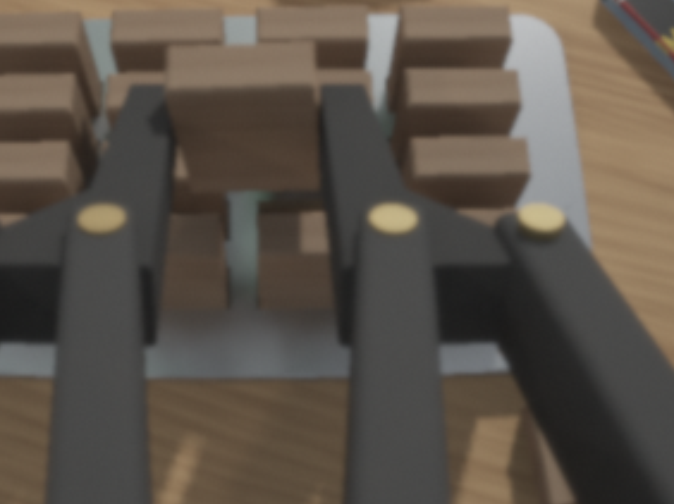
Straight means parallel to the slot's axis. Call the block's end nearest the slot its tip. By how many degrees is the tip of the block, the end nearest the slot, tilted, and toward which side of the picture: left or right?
3° to the right
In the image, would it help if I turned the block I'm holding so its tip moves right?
No
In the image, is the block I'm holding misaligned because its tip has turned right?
Yes
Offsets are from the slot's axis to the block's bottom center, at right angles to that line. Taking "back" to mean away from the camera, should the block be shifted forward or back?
back
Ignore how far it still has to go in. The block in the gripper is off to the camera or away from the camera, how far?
To the camera, 3.8 mm.
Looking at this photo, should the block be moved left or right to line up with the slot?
It should be moved right.
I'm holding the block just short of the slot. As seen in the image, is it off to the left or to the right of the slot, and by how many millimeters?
To the left, 8.7 mm
